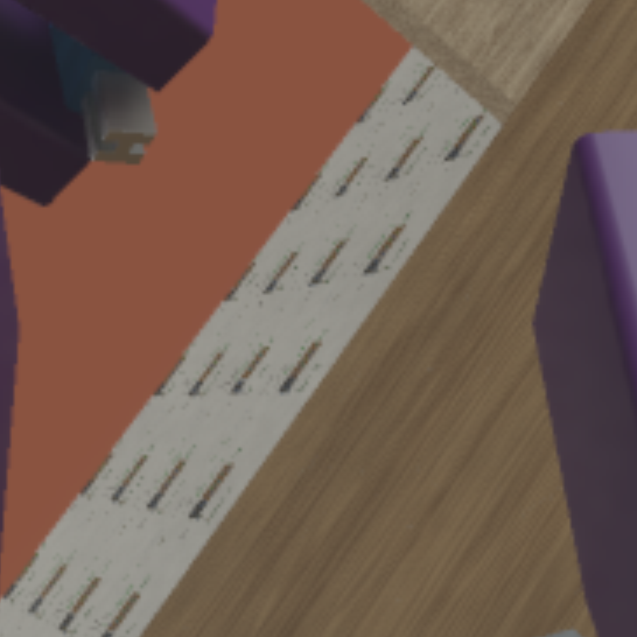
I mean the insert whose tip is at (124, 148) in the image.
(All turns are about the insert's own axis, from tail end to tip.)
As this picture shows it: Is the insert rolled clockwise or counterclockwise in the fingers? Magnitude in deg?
17° counterclockwise

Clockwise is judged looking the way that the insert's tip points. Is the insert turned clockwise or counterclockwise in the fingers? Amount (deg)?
17° clockwise
